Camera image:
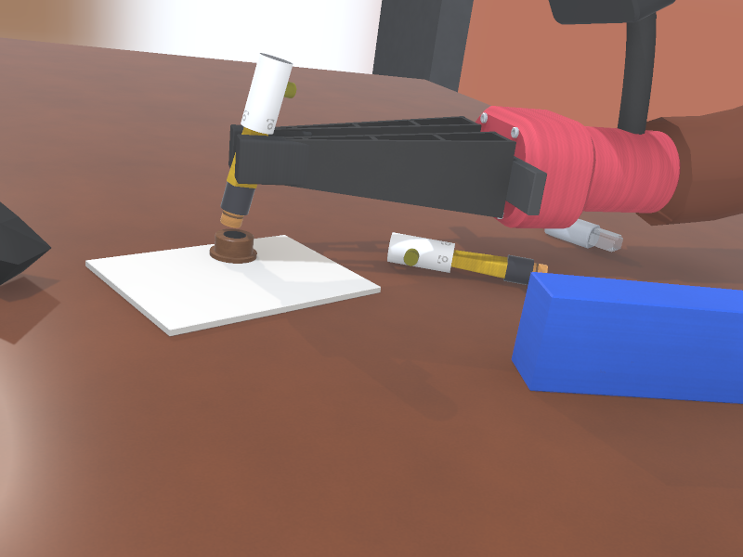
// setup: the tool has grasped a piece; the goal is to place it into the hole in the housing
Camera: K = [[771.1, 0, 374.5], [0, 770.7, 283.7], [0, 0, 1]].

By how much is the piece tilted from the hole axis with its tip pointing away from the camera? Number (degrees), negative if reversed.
0

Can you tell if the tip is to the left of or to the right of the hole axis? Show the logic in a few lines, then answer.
Tip at [230, 223], hole at [234, 234]
Gap along the axis ≈ 2.9 mm
Pushed straight in, it lands at [230, 230]
Its miss has a component of 5.1 px to the left
Scale that way ≈ 2.25 px/mm
Offset = 5.1 / 2.25 = 2.3 mm
Answer: Left

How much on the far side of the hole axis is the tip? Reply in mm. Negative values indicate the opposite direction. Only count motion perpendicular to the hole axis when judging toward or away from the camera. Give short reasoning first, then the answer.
Tip at [230, 223], hole at [234, 234]
Gap along the axis ≈ 2.9 mm
Pushed straight in, it lands at [230, 230]
Its miss has a component of 4.3 px further from the camera
Scale that way ≈ 0.7 px/mm
Offset = 4.3 / 0.7 = 6.1 mm
Answer: 6.1

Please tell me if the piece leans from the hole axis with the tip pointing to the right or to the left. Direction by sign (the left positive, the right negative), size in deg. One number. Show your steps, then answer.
Tip at [230, 223]
50 mm back along its center line: [259, 117]
If it were straight, that would be at [238, 113]
The difference has a component of 21.8 px to the right
At about 2.35 px/mm, that's 21.8 / 2.35 = 9.3 mm
Its back end leans asin(9.3 / 50) = 11° that way, so its tip points to the left
Answer: 11

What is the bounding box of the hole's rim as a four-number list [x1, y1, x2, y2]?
[223, 230, 246, 238]

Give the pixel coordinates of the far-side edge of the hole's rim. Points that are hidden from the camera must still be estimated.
[235, 231]

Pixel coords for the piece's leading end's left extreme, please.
[220, 221]

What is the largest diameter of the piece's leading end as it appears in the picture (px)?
21

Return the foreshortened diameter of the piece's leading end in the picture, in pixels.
6

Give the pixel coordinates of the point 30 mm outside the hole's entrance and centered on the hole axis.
[239, 169]

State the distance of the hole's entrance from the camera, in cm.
35.2 cm

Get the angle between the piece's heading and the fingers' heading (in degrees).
78

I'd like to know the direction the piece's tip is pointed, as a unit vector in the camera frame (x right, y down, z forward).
[-0.31, 0.90, 0.32]
